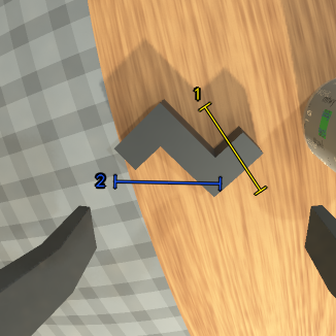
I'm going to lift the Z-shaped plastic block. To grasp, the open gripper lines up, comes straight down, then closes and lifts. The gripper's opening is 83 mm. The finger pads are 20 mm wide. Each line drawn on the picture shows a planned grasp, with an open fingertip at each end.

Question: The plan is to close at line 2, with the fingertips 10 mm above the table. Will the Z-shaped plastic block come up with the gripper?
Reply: No.
